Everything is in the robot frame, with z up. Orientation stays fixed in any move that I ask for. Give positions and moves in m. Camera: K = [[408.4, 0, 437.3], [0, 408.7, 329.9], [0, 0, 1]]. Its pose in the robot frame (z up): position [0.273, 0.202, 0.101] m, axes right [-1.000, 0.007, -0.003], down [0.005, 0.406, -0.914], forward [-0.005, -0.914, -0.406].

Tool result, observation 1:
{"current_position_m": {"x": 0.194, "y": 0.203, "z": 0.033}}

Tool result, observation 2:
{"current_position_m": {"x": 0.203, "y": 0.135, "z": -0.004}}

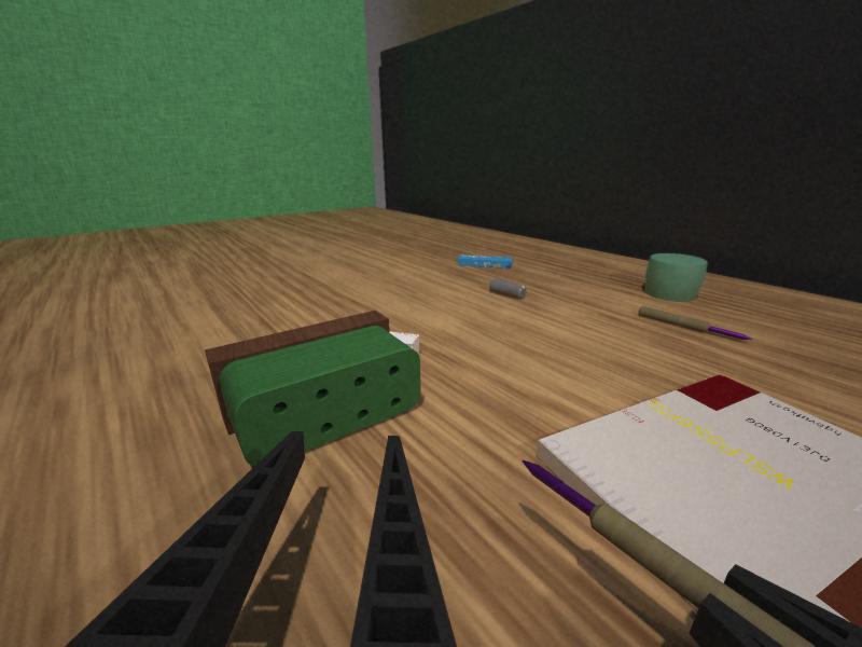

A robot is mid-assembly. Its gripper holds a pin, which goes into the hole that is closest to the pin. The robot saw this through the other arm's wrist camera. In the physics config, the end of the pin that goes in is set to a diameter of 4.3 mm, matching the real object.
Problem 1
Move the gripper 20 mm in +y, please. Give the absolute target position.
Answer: {"x": 0.203, "y": 0.155, "z": -0.004}
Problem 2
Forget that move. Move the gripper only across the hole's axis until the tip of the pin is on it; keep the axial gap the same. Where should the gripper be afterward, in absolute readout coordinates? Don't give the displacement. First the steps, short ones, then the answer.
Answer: Now at {"x": 0.203, "y": 0.135, "z": -0.004}
Move by {"x": 0.003, "y": 0.002, "z": -0.002}
x: 0.203 + 0.003 = 0.206
y: 0.135 + 0.002 = 0.137
z: -0.004 - 0.002 = -0.006
Answer: {"x": 0.206, "y": 0.137, "z": -0.006}
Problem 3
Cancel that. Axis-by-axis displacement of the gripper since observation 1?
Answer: {"x": 0.009, "y": -0.068, "z": -0.037}
